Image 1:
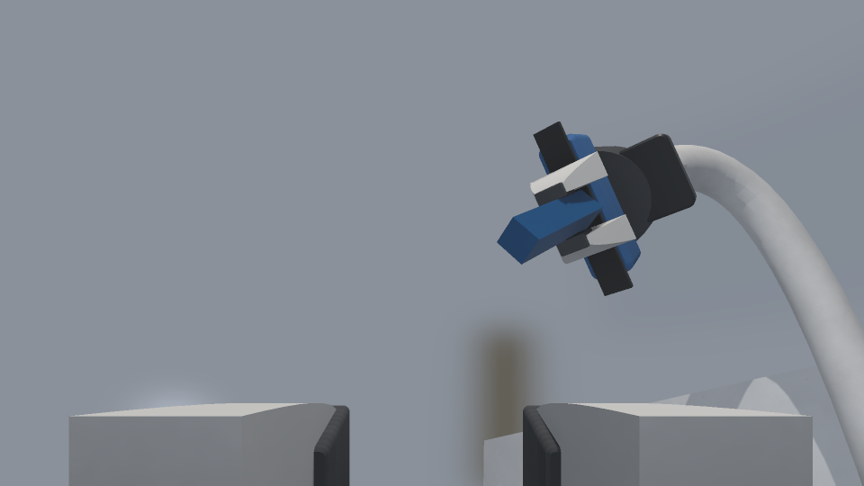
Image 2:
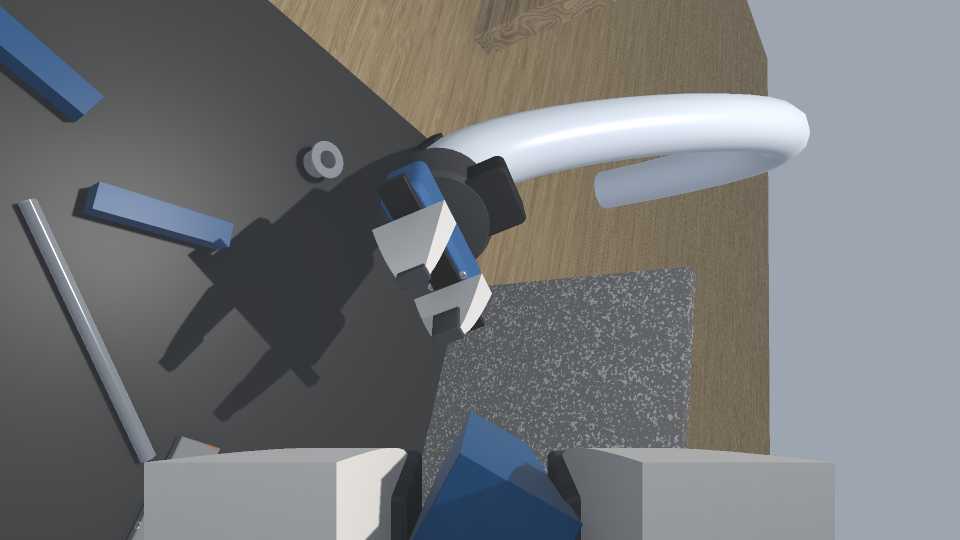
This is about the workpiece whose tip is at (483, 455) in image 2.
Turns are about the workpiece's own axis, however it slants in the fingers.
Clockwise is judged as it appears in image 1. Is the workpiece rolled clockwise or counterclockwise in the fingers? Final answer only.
Counterclockwise
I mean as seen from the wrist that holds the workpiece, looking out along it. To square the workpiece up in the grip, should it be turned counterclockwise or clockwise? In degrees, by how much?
Counterclockwise, 29.1°
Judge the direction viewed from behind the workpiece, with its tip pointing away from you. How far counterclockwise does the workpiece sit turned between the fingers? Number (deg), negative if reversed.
-29.1
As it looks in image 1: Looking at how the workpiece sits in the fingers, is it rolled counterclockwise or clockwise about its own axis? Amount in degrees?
Counterclockwise, 29.1°
